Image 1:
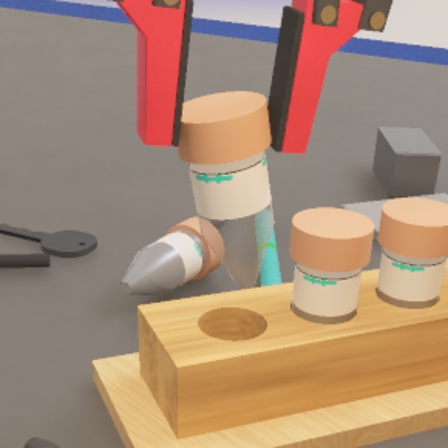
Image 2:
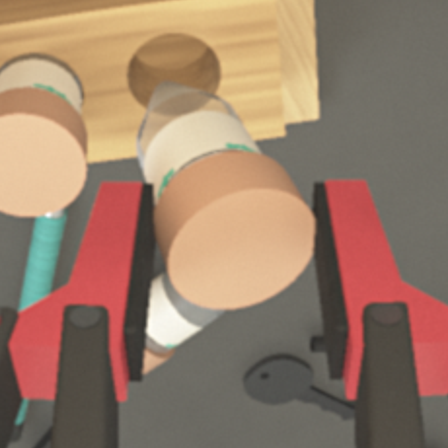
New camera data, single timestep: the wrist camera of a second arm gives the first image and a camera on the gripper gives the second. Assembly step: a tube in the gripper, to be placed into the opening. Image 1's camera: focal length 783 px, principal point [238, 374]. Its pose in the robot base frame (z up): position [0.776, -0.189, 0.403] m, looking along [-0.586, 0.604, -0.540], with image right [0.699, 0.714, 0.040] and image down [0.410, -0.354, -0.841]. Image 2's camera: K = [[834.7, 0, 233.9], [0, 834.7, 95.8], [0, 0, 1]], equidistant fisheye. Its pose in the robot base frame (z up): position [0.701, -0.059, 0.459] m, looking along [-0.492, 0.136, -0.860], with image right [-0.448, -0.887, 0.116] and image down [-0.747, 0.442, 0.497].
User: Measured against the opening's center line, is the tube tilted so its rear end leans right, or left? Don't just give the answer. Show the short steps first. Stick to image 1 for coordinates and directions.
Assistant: Tip at [246, 285]
50 mm back along its center line: [223, 137]
If it were straight, that would be at [254, 134]
The difference has a component of 30.8 px left
At about 3.36 px/mm, that's 30.8 / 3.36 = 9.2 mm
Its rear end leans asin(9.2 / 50) = 11° that way, so its tip points right
=> Left
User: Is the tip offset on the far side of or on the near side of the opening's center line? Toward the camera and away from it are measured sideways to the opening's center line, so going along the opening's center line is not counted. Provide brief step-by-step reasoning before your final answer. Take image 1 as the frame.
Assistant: Image 1: tip at [246, 285], opening at [232, 323]
Image 2: tip at [166, 91], opening at [174, 75]
Let g be the gap along the axis, d the offset away from image 1's camera, and s the offset to the right in image 1
s ≈ 4.2 mm
In image 1 it looks 13.0 mm out along the axis: 0.87 g + 0.48 d = 13.0
In image 2 it looks 3.5 mm out along the axis: 0.48 g + 0.81 d - 0.34 s = 3.5
Solving: g = 17.2 mm, d = -4.1 mm
=> Near side
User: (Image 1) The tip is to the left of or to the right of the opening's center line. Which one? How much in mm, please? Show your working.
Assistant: Tip at [246, 285], opening at [232, 323]
Gap along the axis ≈ 17.1 mm
Pushed straight in, it lands at [244, 329]
Its miss has a component of 12.0 px right
Scale that way ≈ 2.88 px/mm
Offset = 12.0 / 2.88 = 4.2 mm
=> Right, 4.2 mm
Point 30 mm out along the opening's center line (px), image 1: [235, 243]
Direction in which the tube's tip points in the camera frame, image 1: [0.15, 0.81, 0.57]
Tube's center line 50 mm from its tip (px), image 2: [228, 221]
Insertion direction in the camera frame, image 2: [-0.12, -0.50, 0.86]
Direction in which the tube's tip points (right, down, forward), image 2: [-0.30, -0.49, 0.82]
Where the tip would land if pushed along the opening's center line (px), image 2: [163, 58]
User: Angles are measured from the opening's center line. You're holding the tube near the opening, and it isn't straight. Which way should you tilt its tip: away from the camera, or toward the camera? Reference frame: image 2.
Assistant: away
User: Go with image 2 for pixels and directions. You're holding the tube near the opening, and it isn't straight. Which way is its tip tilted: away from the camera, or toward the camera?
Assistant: toward
